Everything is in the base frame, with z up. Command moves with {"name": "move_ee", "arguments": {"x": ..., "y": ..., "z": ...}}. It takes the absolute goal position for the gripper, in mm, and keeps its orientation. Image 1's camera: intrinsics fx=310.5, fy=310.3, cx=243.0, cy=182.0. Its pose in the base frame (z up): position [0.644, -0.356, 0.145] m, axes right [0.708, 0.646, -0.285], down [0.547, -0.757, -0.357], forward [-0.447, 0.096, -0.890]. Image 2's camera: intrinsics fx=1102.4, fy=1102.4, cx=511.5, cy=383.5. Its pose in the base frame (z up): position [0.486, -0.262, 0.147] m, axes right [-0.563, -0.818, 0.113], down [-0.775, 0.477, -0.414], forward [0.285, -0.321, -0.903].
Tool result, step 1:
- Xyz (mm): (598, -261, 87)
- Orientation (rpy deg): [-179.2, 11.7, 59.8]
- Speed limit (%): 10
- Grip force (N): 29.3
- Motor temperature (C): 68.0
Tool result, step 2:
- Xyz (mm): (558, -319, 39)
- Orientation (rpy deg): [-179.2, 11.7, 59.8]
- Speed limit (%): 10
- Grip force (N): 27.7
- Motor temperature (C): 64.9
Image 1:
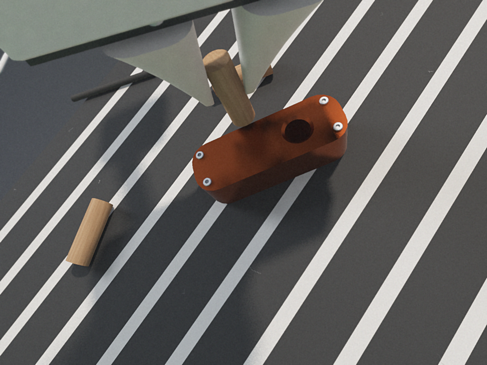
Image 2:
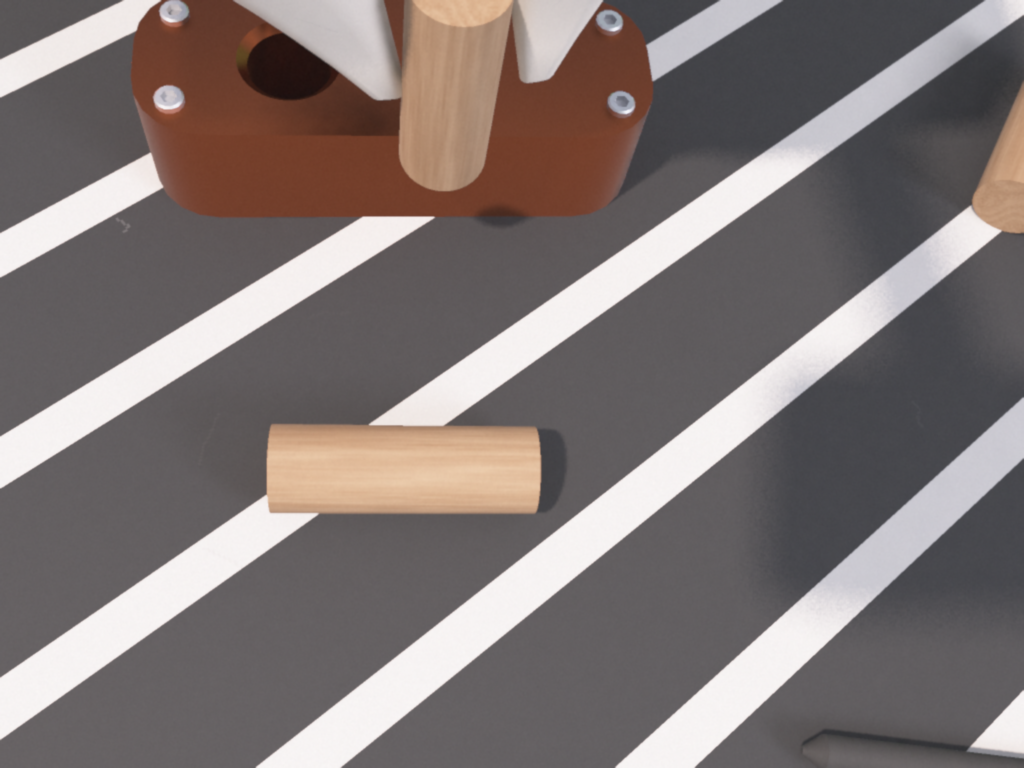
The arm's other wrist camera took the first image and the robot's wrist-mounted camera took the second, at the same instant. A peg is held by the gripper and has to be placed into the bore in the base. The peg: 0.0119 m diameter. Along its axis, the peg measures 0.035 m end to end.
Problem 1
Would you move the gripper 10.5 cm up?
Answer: {"name": "move_ee", "arguments": {"x": 558, "y": -319, "z": 144}}
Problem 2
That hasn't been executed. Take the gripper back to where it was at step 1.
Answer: {"name": "move_ee", "arguments": {"x": 598, "y": -261, "z": 87}}
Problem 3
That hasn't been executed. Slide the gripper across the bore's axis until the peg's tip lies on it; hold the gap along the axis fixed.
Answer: {"name": "move_ee", "arguments": {"x": 584, "y": -310, "z": 39}}
